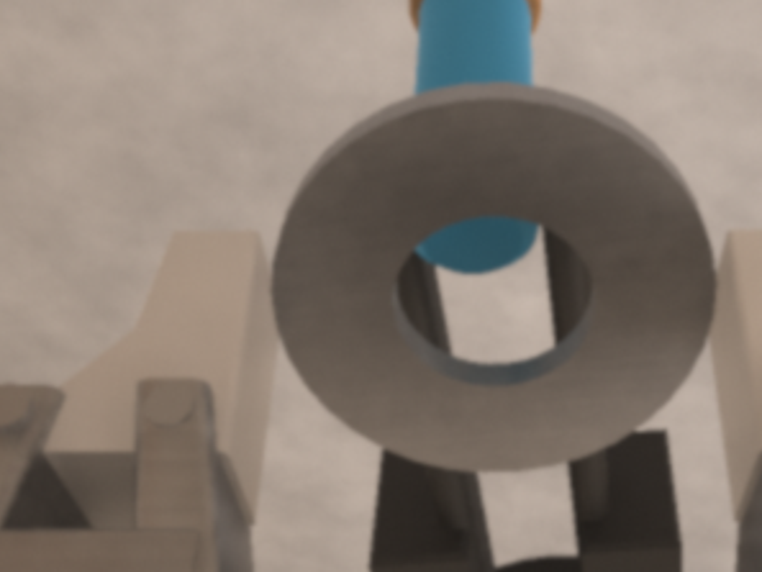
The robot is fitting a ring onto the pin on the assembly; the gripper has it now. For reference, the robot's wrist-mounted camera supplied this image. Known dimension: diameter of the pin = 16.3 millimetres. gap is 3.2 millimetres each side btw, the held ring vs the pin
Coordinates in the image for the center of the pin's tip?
[472, 240]
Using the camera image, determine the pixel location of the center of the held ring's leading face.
[494, 284]
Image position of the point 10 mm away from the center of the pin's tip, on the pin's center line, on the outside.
[471, 302]
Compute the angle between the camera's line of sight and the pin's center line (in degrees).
46
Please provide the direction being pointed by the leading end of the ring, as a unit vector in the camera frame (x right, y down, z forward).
[-0.02, -0.56, 0.83]
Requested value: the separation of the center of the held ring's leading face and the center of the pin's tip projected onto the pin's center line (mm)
8.9
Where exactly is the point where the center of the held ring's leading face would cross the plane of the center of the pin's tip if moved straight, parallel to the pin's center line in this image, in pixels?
[494, 228]
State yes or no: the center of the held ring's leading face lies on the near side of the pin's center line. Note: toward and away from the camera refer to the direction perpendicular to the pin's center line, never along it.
yes
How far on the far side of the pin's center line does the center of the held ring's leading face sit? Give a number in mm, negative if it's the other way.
-2.1
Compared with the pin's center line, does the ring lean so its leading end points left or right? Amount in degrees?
0°
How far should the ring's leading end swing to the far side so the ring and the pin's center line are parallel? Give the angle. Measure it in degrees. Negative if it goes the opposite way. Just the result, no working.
-16
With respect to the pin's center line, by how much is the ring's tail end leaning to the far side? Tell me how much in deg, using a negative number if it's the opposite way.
-16
